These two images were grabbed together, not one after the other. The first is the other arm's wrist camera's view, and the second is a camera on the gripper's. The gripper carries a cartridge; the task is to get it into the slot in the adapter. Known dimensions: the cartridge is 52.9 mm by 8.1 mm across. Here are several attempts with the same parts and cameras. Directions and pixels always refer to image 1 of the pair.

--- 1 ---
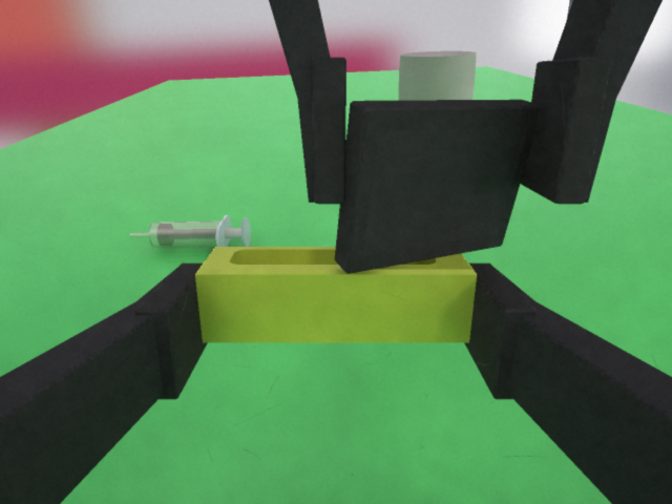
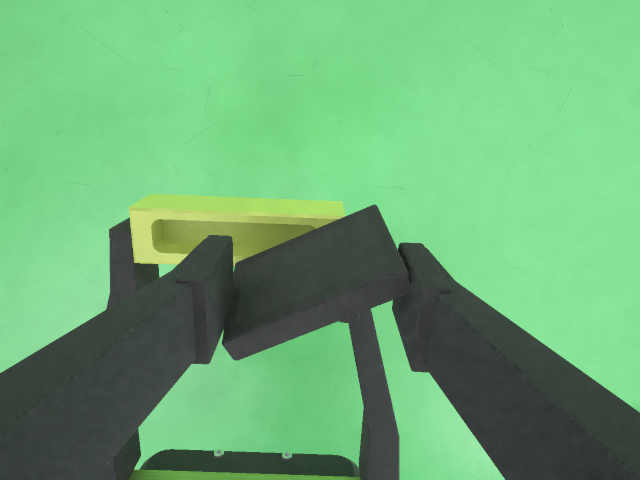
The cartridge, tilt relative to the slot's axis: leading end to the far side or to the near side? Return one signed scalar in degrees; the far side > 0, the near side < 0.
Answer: +9
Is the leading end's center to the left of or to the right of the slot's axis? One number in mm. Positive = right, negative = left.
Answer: +25.3
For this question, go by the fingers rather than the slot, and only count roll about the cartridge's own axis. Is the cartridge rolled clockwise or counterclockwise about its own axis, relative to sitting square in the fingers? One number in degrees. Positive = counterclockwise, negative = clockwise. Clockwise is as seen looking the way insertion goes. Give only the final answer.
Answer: +26
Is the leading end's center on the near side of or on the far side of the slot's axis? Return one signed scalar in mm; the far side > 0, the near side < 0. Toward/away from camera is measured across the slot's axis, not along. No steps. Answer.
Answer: +2.6
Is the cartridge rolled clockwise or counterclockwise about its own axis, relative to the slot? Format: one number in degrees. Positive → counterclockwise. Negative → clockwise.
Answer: +26
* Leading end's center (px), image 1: (423, 253)
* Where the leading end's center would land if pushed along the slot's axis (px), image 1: (422, 256)
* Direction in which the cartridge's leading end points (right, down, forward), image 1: [-0.09, 0.87, 0.48]

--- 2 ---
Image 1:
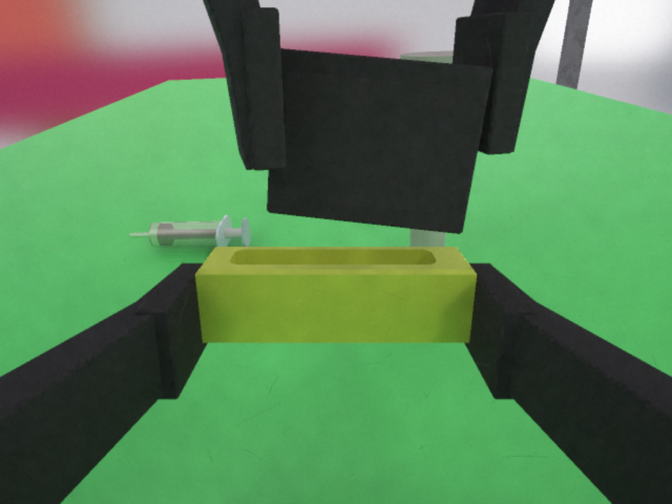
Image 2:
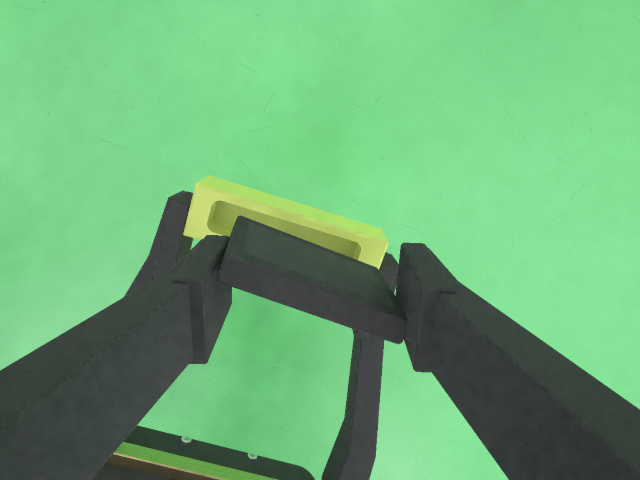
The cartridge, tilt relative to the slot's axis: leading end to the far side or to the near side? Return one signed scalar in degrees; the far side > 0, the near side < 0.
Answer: 0
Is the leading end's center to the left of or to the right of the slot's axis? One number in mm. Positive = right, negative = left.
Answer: +8.4
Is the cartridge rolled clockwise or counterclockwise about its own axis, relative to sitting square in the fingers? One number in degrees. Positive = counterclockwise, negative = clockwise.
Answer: -21
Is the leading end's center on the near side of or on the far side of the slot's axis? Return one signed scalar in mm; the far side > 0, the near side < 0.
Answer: +0.2
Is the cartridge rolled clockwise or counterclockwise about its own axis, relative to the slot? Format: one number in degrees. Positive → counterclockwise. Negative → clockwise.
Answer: -6
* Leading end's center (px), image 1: (363, 220)
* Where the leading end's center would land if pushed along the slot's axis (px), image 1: (362, 256)
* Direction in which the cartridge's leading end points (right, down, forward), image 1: [-0.09, 0.94, 0.33]
